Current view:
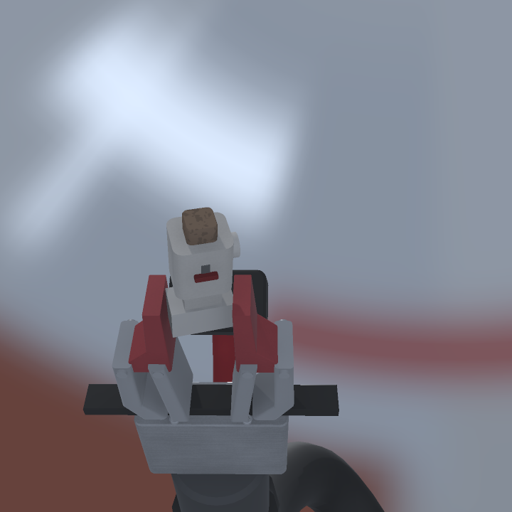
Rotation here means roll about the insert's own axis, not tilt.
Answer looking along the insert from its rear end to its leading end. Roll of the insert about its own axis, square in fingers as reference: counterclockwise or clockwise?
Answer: clockwise
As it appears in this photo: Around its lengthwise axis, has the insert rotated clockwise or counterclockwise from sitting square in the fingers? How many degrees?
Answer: 16° counterclockwise
